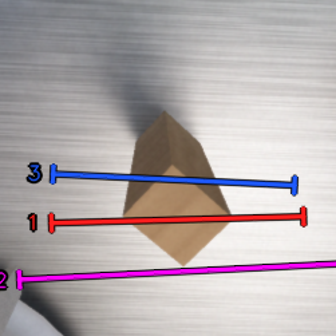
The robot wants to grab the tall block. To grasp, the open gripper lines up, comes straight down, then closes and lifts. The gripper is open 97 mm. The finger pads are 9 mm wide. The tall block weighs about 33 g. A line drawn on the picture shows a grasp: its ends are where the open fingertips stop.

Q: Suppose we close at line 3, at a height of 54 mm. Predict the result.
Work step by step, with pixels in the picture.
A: Open fingertips: (53, 174) and (294, 185)
Way in: clear.
The fingers overlap it by 43 mm from their tips.
Width at the pads: 33 mm
Once gripped, the pads press on it head-on.
Weight: about 33 g
Center of mass: (171, 170), 2 mm horizontally from the middle of where it's gripped
The pads can hold that.
Answer: It's held firmly, and lifts cleanly.
